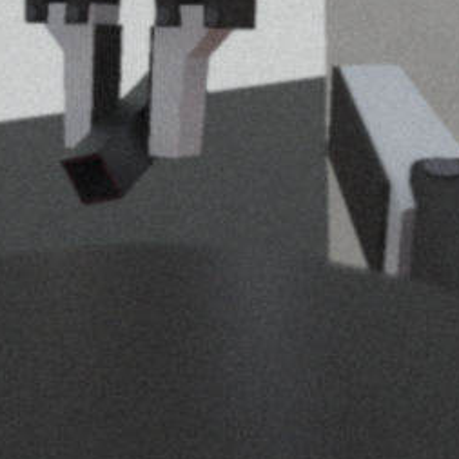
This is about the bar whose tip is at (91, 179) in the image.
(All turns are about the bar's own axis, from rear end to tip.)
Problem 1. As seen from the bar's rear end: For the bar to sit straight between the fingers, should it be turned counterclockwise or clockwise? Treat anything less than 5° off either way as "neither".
Counterclockwise
